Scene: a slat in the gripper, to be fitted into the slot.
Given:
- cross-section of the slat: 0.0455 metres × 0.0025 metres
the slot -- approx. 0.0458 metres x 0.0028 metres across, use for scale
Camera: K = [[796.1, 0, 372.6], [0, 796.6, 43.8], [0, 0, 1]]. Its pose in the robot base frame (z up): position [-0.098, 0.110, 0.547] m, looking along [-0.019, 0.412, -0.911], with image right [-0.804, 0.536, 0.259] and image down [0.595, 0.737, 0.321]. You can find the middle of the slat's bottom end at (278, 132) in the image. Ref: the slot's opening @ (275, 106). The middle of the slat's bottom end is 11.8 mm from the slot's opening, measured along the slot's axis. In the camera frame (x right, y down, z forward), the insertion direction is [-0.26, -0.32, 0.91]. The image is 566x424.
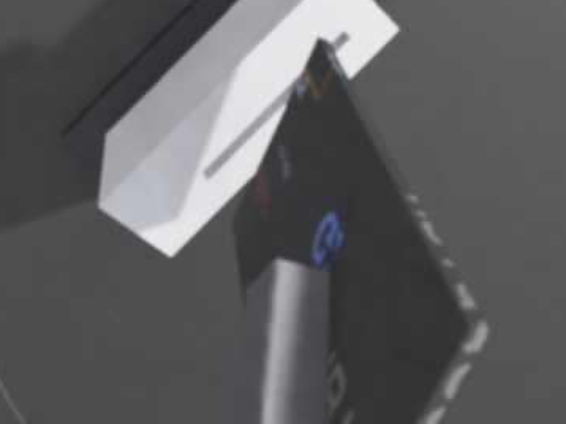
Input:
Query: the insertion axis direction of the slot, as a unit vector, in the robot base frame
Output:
[0.00, 0.00, -1.00]

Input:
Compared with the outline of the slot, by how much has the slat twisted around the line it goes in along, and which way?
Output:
Anticlockwise, 22°.

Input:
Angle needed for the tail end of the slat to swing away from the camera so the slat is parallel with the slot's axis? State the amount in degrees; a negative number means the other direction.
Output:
-1

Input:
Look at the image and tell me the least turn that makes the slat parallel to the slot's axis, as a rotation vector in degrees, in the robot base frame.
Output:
[1, -2, 0]

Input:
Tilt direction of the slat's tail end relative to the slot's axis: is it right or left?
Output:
left

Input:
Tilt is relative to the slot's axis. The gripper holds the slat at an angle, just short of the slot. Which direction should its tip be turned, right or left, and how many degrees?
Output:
Left, 2 degrees

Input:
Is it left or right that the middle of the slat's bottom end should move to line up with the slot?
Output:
right

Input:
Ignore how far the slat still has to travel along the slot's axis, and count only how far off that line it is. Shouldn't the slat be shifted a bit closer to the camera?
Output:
Yes

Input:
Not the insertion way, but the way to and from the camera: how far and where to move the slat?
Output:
0.6 mm closer to the camera
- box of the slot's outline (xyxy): [198, 29, 351, 181]
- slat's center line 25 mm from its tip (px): (296, 194)
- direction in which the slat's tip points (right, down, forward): [-0.24, -0.35, 0.91]
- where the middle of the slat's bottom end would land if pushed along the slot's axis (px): (270, 110)
